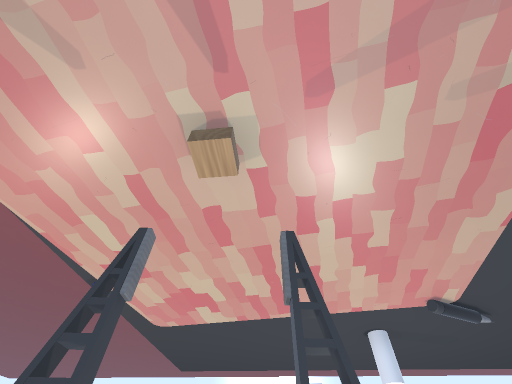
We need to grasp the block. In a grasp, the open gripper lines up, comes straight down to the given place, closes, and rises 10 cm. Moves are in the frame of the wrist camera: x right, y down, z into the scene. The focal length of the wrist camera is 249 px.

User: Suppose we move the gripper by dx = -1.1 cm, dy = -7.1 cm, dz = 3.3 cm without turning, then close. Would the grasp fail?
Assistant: Yes

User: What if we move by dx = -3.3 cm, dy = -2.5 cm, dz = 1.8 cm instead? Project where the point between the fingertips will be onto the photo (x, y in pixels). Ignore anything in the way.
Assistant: (166, 186)

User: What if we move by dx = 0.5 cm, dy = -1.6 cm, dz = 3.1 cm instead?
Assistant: (232, 200)
